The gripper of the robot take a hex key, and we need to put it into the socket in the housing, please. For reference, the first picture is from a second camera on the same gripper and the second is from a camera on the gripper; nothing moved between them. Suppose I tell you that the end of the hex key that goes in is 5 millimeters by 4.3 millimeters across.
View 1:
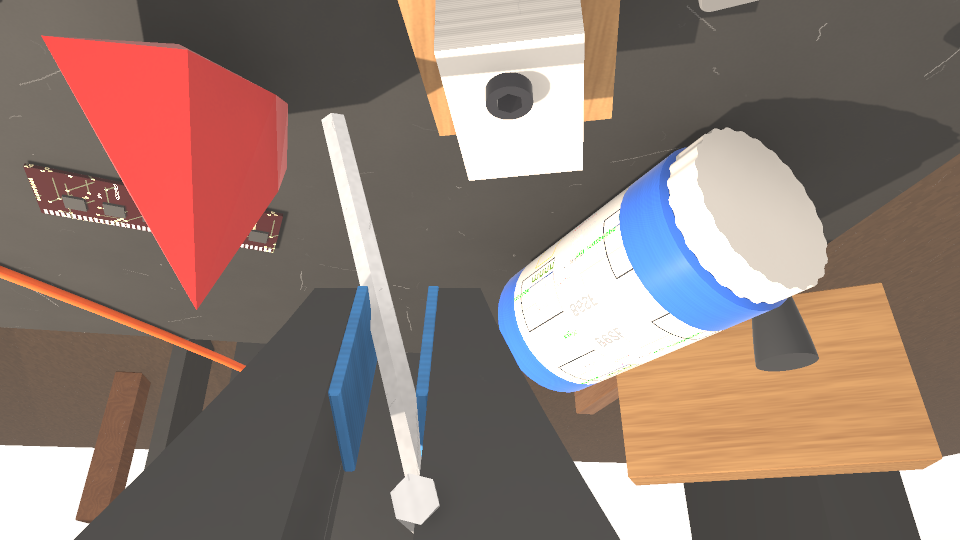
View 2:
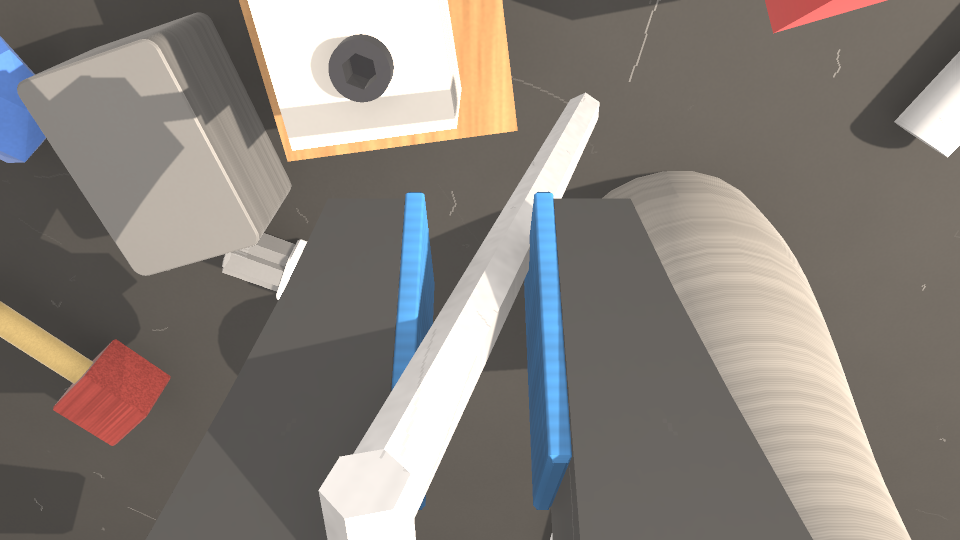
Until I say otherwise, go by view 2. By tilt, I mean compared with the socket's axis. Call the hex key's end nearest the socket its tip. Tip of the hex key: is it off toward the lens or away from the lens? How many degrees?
Toward the lens, 2°
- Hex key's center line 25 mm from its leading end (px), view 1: (359, 227)

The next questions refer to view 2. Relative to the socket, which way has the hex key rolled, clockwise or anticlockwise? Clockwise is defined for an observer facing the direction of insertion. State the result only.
Clockwise

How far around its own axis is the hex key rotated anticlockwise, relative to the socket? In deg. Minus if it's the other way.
-8
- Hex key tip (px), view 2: (584, 108)
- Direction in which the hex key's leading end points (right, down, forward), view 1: [-0.29, -0.84, 0.45]

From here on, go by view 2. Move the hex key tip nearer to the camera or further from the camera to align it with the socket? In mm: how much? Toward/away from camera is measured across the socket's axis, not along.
0.4 mm nearer

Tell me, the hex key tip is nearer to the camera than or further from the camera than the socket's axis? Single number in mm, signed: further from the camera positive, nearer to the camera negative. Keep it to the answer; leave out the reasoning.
0.4
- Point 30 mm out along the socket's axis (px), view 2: (316, 137)

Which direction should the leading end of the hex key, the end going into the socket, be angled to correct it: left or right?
left

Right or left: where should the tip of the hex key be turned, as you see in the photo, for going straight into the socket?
left
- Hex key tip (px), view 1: (333, 120)

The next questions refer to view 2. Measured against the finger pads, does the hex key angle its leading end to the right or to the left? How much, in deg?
17° right
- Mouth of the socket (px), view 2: (359, 71)
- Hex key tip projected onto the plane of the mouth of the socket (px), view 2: (578, 94)
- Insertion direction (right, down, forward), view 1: [-0.01, -0.89, 0.46]
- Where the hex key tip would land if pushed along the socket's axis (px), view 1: (337, 92)

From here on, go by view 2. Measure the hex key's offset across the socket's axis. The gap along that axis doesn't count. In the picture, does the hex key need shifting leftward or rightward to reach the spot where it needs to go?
It needs shifting leftward.

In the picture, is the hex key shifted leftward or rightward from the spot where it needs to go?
It's shifted rightward.
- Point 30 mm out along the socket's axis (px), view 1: (515, 231)
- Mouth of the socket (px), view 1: (509, 103)

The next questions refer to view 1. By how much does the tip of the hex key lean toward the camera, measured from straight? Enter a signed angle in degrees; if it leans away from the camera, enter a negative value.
-3°

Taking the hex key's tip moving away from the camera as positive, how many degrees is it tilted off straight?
3°

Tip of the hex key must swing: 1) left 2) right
2
